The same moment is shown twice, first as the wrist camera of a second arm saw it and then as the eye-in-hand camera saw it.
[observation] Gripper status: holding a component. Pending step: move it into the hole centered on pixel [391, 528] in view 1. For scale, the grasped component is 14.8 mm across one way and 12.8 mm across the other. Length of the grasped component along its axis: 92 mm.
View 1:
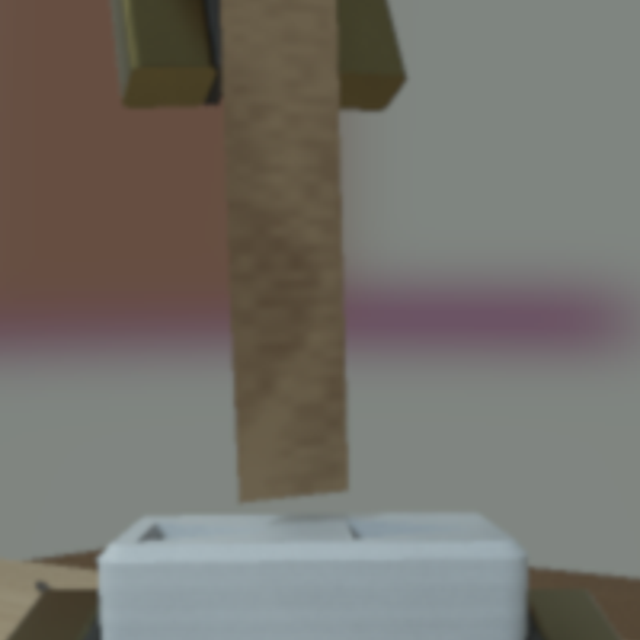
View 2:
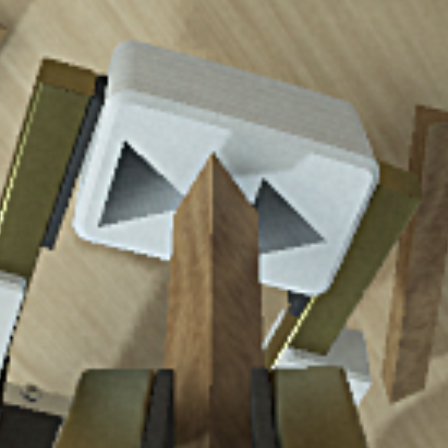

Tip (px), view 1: (283,491)
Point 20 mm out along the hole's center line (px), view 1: (391,368)
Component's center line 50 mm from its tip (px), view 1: (270,102)
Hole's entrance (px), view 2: (273,226)
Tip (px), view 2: (214,192)
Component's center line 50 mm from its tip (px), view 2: (212,396)
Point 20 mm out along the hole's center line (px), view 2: (285,287)
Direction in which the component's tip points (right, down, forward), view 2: [-0.01, -0.71, 0.70]
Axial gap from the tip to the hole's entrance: 0.42 cm
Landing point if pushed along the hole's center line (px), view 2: (213,181)
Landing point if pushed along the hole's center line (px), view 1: (284,523)
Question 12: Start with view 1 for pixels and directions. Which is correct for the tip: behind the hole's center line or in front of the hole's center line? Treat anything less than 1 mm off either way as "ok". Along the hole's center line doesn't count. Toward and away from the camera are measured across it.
Behind
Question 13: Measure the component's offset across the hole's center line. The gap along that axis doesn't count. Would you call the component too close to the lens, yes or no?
No
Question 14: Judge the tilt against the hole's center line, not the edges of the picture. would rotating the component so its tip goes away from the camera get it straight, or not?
no
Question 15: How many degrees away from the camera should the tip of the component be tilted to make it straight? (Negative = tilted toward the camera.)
-6°
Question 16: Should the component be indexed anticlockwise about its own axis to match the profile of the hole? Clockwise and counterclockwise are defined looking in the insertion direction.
Yes
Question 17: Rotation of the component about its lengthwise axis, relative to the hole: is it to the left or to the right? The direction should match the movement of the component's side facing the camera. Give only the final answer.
Left
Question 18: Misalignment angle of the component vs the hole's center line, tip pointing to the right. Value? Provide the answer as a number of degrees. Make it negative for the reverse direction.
1
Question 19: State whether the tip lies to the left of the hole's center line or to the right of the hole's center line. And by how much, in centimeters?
Left, 1.36 cm
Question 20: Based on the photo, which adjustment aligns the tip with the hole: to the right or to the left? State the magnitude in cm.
Right, 1.36 cm
